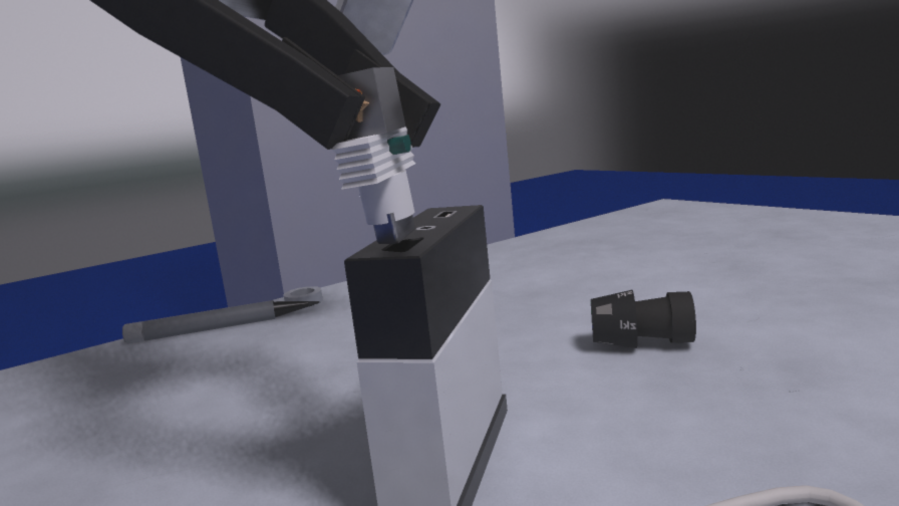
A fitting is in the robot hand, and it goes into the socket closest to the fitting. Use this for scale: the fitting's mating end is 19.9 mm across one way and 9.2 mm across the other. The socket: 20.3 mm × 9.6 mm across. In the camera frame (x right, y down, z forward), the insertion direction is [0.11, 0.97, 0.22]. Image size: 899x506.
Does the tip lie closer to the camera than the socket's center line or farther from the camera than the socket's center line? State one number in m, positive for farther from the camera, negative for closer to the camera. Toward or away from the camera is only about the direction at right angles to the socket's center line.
0.0011
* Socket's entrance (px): (401,245)
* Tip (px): (395,237)
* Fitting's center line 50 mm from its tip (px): (362,89)
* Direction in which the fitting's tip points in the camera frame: [0.19, 0.95, 0.23]
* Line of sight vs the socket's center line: 78 deg
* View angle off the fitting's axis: 79 deg
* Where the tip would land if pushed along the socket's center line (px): (396,245)
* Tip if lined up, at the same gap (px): (400,237)
